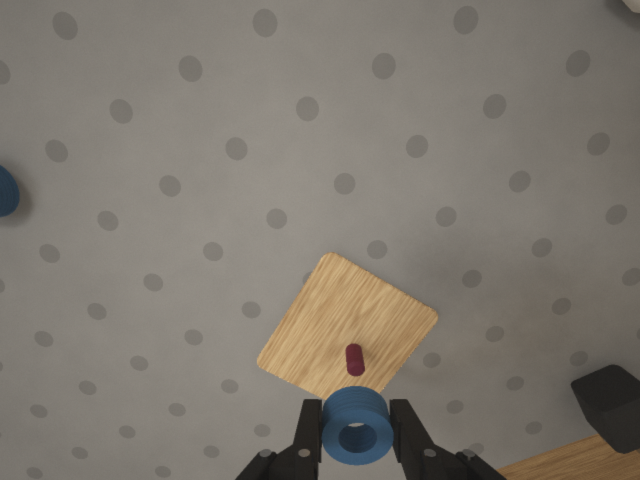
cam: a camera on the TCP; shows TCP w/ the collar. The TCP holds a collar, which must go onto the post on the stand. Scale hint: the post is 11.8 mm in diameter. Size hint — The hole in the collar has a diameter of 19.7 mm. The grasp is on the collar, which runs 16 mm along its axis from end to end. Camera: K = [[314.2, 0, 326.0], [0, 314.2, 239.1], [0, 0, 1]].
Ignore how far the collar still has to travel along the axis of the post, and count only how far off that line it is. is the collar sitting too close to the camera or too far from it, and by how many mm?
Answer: too far from the camera, 2.2 mm
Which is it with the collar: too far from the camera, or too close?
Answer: Too far from the camera, 2.2 mm.
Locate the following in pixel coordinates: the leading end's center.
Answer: (354, 412)
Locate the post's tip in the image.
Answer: (356, 371)
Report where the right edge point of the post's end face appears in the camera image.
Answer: (362, 370)
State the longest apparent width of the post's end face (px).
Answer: 12
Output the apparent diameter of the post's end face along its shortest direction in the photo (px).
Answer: 10
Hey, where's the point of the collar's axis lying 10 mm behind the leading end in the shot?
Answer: (356, 428)
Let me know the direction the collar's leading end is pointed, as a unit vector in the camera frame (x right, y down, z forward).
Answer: [0.00, -0.29, 0.96]
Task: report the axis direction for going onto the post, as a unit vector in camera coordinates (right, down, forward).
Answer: [0.00, -0.29, 0.96]
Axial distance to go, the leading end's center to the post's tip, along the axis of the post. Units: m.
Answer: 0.0300 m
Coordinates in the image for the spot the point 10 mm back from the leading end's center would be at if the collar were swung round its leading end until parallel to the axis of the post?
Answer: (356, 428)
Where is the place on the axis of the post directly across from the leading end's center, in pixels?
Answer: (361, 408)
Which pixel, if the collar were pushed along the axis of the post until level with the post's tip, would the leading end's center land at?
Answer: (350, 374)
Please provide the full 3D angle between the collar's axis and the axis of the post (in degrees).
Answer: 0
